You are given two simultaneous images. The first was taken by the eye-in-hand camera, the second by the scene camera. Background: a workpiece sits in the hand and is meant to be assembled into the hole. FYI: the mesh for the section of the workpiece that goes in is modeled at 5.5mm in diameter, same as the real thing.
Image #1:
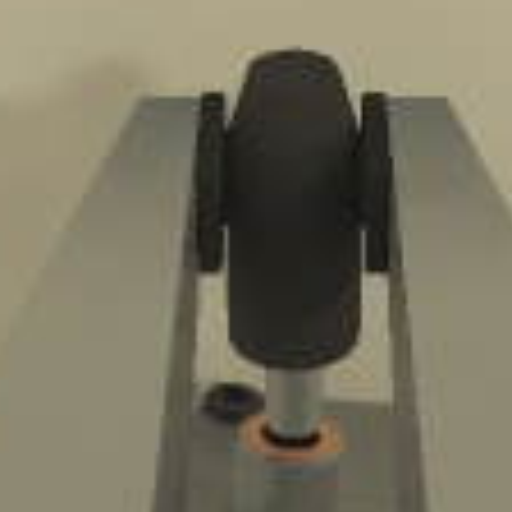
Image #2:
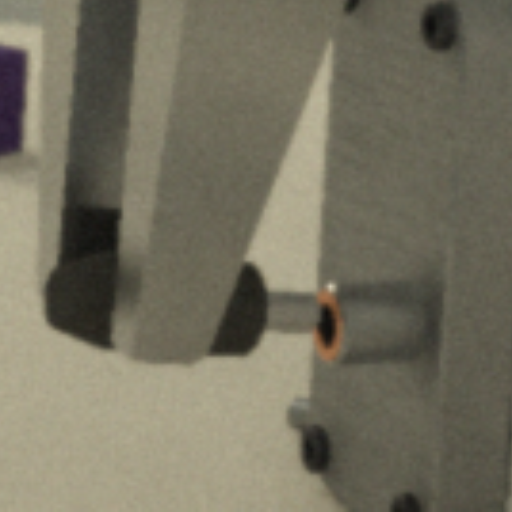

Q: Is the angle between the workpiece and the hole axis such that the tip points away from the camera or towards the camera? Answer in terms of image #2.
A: Away
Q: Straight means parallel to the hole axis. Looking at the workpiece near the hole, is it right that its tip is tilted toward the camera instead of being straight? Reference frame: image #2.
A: No
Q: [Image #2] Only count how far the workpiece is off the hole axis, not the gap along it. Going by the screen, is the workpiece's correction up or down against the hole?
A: The correction is down on the screen.
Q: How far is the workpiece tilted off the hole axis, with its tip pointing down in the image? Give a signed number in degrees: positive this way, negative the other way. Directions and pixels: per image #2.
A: 6
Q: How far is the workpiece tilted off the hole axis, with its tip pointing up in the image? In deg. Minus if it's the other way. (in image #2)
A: -6
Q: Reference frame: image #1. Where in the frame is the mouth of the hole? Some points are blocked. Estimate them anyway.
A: [290, 435]
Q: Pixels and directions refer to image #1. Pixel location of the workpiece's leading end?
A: [294, 425]
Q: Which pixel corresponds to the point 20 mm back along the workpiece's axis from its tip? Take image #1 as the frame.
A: [293, 250]
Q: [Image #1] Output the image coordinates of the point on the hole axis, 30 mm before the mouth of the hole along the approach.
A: [325, 149]
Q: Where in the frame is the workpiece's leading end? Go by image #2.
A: [313, 313]
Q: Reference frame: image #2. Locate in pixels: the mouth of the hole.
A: [326, 325]
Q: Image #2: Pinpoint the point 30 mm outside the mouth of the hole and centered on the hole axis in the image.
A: [116, 340]
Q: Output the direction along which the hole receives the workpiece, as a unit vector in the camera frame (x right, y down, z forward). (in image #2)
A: [0.90, 0.05, 0.43]
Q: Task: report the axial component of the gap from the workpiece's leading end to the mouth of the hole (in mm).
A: 2.0
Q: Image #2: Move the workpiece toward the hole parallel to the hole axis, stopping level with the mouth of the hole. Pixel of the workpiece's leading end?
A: [327, 312]
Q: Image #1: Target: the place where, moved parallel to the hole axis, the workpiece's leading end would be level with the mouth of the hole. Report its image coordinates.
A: [292, 444]
